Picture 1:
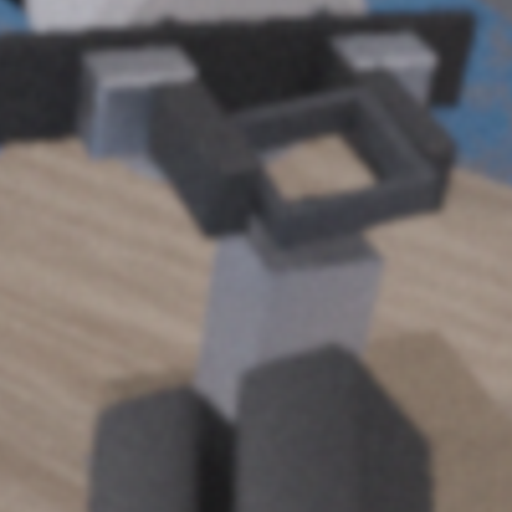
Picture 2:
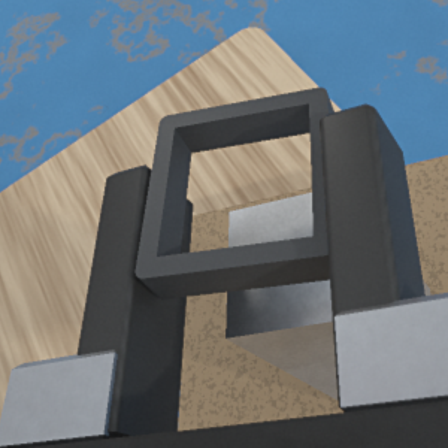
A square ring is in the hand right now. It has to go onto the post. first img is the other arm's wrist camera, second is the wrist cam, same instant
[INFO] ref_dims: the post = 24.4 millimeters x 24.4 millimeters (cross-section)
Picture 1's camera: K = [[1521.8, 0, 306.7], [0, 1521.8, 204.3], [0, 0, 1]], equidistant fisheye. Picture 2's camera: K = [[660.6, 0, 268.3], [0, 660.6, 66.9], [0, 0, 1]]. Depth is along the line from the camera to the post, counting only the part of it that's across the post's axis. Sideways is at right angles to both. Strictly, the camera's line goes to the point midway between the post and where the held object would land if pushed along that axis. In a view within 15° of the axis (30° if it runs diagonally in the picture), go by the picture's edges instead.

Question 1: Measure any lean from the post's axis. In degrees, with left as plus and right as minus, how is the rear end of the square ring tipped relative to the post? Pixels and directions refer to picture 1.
+5.5°
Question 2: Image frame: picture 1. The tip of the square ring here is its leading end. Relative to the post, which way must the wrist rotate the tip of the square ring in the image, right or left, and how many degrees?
Left, 5.5 degrees
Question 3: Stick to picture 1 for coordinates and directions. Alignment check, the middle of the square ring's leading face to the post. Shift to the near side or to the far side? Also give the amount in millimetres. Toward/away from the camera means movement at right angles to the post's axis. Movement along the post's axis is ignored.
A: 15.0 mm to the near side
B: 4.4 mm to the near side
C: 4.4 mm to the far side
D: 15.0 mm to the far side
C
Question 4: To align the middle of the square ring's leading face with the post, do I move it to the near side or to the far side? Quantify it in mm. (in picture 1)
4.4 mm to the far side
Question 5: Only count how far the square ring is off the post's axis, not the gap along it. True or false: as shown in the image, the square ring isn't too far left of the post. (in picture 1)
True
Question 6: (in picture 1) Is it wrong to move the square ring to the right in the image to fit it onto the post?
Yes
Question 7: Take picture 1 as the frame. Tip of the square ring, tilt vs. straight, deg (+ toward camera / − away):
-8.1°
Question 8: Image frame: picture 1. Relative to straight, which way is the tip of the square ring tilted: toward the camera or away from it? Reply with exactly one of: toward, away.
away
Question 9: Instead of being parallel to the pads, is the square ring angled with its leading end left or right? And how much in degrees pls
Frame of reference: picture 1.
Unclear from this view: probably between 17.0° left and 14.0° right. A closer look or another angle would help.
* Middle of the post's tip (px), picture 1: (302, 231)
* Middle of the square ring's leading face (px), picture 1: (323, 182)
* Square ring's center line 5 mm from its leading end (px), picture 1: (324, 161)
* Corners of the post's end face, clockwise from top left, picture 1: (221, 204), (331, 192), (385, 259), (269, 274)
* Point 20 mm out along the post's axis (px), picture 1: (318, 143)
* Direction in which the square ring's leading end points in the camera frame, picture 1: [-0.05, 0.77, 0.63]
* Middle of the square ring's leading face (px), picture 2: (252, 201)
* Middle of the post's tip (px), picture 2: (286, 259)
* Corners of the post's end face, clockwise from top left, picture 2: (229, 211), (343, 184), (356, 317), (225, 338)
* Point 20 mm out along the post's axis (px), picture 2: (234, 215)
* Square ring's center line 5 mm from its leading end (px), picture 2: (242, 186)
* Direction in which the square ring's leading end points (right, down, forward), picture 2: [0.29, 0.65, 0.70]
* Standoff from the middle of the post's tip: 14.3 mm
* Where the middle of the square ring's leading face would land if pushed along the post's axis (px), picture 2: (287, 233)
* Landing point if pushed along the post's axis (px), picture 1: (311, 246)
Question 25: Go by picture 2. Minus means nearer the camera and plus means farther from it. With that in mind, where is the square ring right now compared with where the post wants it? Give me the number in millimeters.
+3.4 mm
